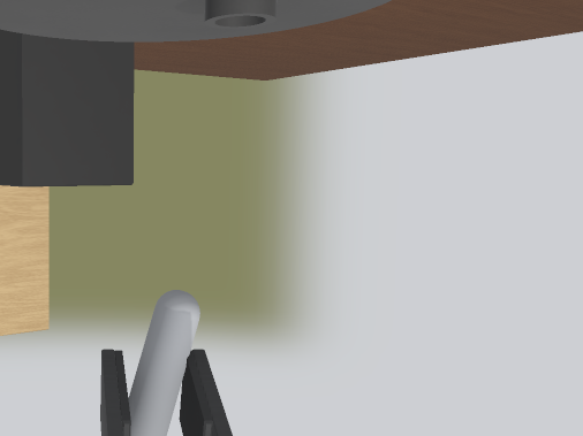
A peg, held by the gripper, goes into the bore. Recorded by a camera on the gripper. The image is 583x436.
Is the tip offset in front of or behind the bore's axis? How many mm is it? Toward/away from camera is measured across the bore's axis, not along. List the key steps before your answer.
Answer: Tip at (183, 291), bore at (240, 21)
Gap along the axis ≈ 72.1 mm
Pushed straight in, it lands at (186, 28)
Its miss has a component of 4.4 px away from the viewer
Scale that way ≈ 0.8 px/mm
Offset = 4.4 / 0.8 = 5.5 mm
Answer: Behind, 5.5 mm
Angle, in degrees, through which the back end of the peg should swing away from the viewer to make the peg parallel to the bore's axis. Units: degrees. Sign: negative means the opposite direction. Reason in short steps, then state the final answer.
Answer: If it were straight, the peg would be seen about 101° from end-on
It's seen about 88° from end-on
Its back end leans 101 - 88 = 13° toward the viewer, so its tip points away from the viewer
Answer: 13
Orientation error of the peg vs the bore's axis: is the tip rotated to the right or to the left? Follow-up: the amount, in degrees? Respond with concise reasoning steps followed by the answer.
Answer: Tip at (183, 291)
30 mm back along its center line: (153, 396)
If it were straight, that would be at (182, 396)
The difference has a component of 27.4 px to the left
At about 3.64 px/mm, that's 27.4 / 3.64 = 7.5 mm
Its back end leans asin(7.5 / 30) = 14° that way, so its tip points to the right
Answer: Right, 14°
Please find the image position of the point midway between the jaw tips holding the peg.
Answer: (151, 384)
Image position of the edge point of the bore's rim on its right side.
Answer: (265, 20)
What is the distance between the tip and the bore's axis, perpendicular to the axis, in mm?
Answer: 14.9 mm
